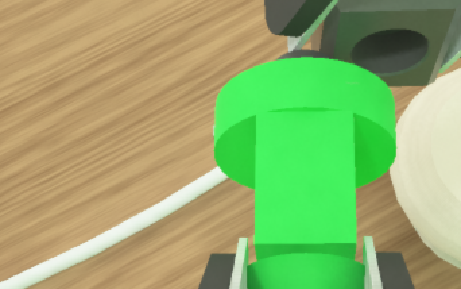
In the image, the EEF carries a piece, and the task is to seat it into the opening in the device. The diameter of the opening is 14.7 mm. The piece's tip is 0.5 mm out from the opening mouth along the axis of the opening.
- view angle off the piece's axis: 55.8 degrees
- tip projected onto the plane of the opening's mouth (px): [304, 66]

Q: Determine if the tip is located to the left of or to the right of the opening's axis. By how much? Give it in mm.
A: left, 16.4 mm

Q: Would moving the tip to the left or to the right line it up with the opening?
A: right

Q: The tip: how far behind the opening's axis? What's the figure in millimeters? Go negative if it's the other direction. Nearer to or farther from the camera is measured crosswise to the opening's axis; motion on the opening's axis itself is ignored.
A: 0.6
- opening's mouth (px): [389, 53]

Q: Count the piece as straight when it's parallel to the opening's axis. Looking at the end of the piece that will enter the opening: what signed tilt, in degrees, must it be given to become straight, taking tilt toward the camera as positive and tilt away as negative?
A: 1.8°

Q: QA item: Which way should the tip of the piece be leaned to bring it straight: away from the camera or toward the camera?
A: The tip should be leaned 1.8° toward the camera.
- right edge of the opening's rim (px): [428, 48]
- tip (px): [304, 68]
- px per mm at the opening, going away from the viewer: 3.0
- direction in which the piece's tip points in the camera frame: [0.01, -0.94, 0.33]

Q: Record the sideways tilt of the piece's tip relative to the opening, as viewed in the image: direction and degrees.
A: Right, 3.2°

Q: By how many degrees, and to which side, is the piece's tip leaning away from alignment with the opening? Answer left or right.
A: 3.2 degrees, right
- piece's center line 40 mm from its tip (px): [305, 262]
